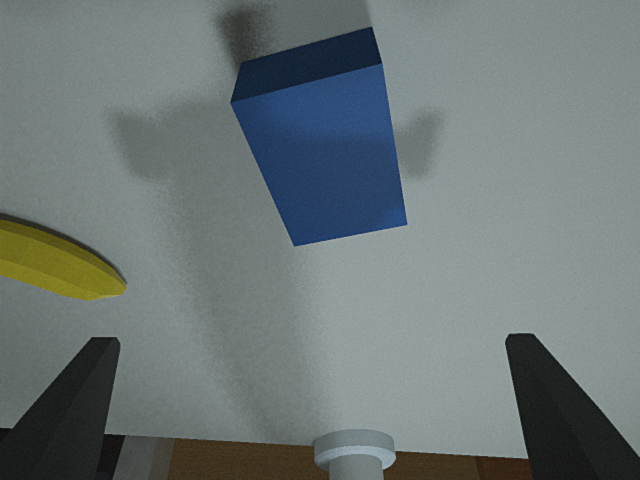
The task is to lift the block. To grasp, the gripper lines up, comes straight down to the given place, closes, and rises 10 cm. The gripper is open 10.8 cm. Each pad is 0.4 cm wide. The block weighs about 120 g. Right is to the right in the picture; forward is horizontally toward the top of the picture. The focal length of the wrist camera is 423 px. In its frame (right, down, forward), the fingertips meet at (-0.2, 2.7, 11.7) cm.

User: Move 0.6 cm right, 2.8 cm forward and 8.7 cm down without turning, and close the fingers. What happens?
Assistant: It's held firmly, and lifts cleanly.

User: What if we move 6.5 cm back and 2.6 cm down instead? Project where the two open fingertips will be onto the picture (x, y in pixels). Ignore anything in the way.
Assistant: (189, 366) and (440, 364)

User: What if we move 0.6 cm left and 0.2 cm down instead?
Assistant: (98, 332) and (482, 329)

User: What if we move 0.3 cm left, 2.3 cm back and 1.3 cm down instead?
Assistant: (144, 341) and (463, 338)
